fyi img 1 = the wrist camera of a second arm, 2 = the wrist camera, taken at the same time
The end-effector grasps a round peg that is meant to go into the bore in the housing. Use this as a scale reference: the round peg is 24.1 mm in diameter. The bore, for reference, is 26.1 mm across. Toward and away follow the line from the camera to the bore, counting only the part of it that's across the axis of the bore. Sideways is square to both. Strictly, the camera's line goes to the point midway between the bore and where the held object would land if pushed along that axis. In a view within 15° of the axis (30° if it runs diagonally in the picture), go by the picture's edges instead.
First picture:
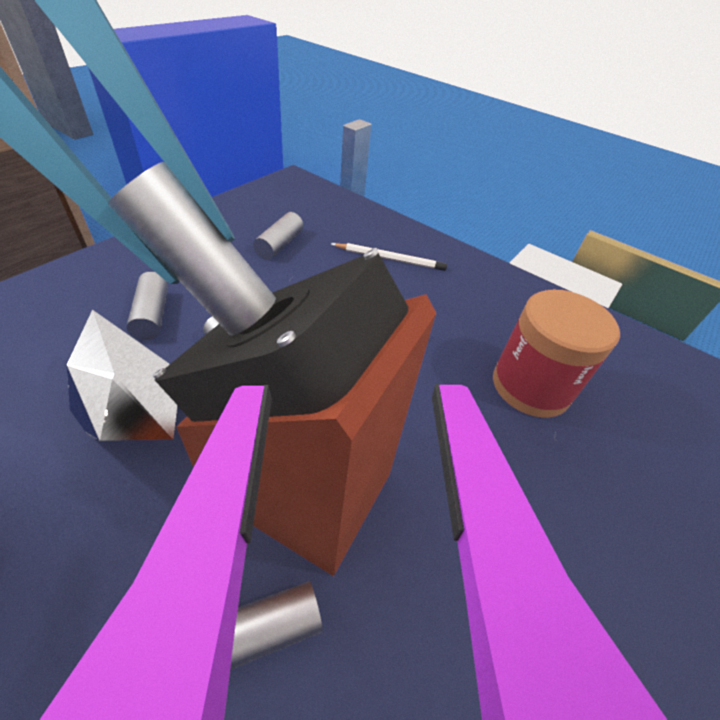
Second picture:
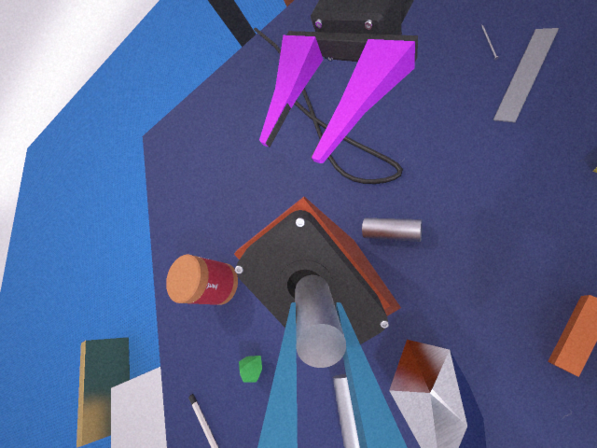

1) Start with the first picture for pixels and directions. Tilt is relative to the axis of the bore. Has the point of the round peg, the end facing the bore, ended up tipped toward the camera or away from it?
Away from it
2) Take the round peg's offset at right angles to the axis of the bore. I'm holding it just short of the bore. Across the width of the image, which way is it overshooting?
To the left.
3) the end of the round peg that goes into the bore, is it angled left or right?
right
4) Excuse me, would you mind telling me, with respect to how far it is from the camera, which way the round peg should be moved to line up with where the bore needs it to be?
Nearer the camera
